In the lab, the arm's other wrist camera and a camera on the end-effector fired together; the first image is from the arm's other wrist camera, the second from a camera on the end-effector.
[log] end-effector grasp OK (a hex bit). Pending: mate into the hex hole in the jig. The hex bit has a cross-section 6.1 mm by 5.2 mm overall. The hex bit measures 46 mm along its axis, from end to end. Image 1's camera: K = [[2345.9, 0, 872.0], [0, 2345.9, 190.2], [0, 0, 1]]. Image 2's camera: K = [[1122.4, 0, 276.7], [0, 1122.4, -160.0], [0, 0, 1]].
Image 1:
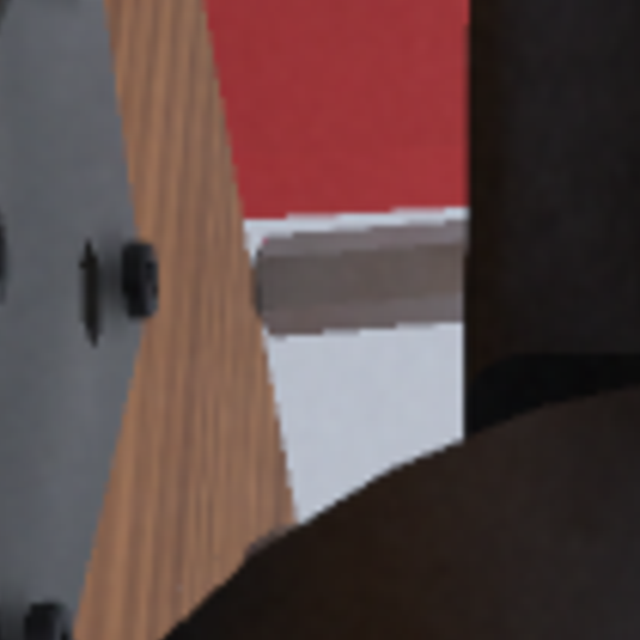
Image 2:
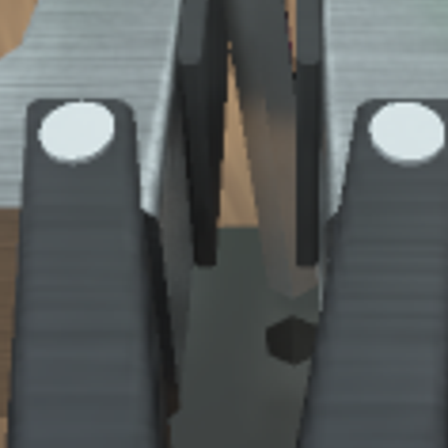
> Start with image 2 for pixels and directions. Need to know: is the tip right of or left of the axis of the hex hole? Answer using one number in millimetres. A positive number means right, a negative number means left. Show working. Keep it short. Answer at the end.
Tip at (293, 275), hex hole at (293, 340)
Gap along the axis ≈ 9.8 mm
Pushed straight in, it lands at (294, 342)
Its miss has a component of 1.0 px right
Scale that way ≈ 9.18 px/mm
Offset = 1.0 / 9.18 = 0.1 mm
=> 0.1

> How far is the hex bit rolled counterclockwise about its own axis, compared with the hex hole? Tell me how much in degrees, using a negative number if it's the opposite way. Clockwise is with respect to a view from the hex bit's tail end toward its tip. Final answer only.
-2

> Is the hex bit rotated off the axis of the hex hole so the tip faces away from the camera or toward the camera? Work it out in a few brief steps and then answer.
Tip at (293, 275)
30 mm back along its center line: (264, 65)
If it were straight, that would be at (291, 39)
The difference has a component of 23.2 px toward the camera
At about 6.47 px/mm, that's 23.2 / 6.47 = 3.6 mm
Its tail end leans asin(3.6 / 30) = 7° that way, so its tip points away from the camera
=> Away

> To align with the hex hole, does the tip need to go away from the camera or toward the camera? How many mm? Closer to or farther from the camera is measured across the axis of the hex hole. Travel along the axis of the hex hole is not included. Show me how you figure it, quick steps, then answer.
Image 2: tip at (293, 275), hex hole at (293, 340)
Image 1: tip at (263, 286), hex hole at (91, 293)
Let g be the gap along the axis, d the offset away from image 2's camera, and s the offset to the right in image 2
s ≈ 0.1 mm
In image 2 it looks 6.2 mm out along the axis: 0.65 g + 0.76 d = 6.2
In image 1 it looks 9.6 mm out along the axis: 0.98 g + 0.16 d + 0.08 s = 9.6
Solving: g = 9.8 mm, d = -0.2 mm
=> Away, 0.2 mm
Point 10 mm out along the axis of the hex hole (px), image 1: (267, 283)
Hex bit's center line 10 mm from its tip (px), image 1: (432, 273)
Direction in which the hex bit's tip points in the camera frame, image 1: [-1.00, 0.08, 0.00]
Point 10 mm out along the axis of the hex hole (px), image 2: (292, 272)
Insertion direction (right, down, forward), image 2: [0.01, 0.90, 0.43]
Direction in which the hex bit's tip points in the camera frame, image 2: [0.10, 0.84, 0.53]
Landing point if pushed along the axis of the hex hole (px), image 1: (91, 297)
